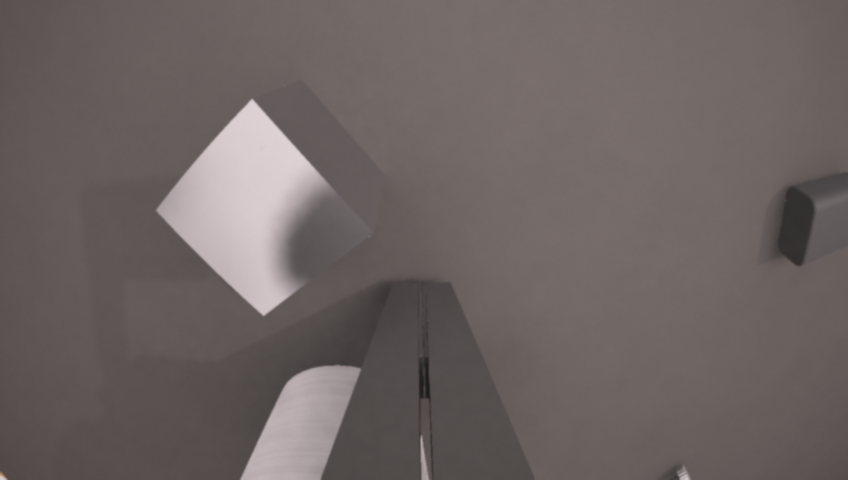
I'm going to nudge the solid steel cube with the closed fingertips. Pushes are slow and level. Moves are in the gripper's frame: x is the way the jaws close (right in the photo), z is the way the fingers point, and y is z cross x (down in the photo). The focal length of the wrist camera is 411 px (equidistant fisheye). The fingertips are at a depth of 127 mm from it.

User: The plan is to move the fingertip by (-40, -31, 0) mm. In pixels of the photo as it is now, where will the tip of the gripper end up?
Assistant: (280, 214)

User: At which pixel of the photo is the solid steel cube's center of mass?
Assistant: (279, 189)

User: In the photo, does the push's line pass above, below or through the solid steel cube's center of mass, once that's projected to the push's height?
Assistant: Below it

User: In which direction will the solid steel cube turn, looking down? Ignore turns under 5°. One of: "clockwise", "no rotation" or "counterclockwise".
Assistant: clockwise

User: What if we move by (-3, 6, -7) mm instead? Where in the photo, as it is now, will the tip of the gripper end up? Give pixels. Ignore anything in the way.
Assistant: (412, 330)

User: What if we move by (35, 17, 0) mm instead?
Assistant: (525, 338)

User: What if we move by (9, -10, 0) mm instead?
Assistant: (450, 275)
